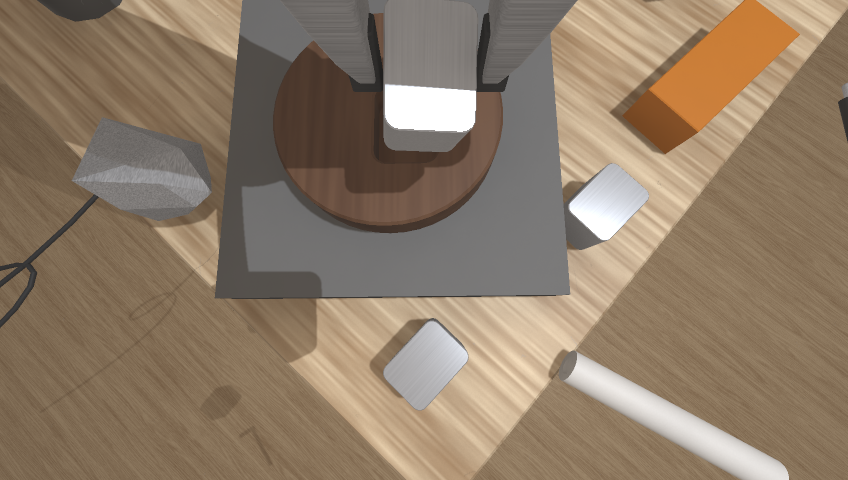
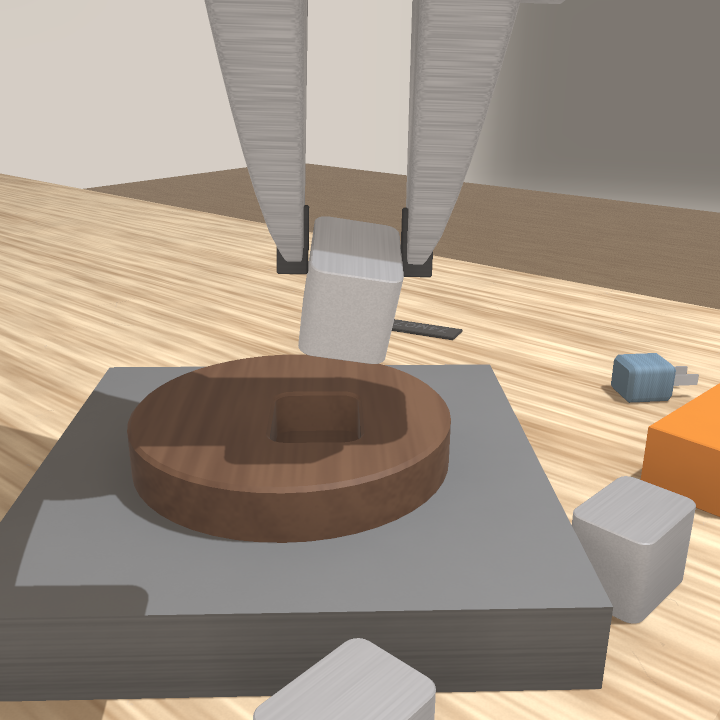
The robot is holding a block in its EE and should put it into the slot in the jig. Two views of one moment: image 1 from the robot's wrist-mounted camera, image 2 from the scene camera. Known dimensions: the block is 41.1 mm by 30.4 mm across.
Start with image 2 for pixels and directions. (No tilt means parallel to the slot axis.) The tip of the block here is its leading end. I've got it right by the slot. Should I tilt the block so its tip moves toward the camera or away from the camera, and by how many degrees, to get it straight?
Tip toward the camera, 15°
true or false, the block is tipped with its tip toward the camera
false
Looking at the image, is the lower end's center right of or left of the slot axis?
right
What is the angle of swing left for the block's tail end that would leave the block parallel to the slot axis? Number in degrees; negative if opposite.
9
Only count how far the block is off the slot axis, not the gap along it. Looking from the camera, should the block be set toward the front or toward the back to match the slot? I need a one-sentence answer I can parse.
It should be set toward the back.
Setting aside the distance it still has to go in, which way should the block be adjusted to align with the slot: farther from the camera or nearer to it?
Farther
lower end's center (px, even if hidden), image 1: [420, 101]
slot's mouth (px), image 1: [405, 122]
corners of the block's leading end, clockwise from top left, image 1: [384, 47], [456, 53], [454, 151], [384, 149]
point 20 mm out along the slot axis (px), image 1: [401, 100]
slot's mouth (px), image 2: [316, 415]
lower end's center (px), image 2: [342, 327]
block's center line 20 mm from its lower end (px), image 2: [351, 280]
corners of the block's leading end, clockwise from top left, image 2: [304, 293], [381, 304], [384, 365], [298, 354]
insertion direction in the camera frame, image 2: [0.00, 0.93, 0.36]
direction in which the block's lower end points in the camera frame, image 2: [-0.17, 0.81, 0.57]
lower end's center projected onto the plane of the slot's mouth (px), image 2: [342, 431]
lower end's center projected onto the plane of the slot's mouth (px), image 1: [424, 146]
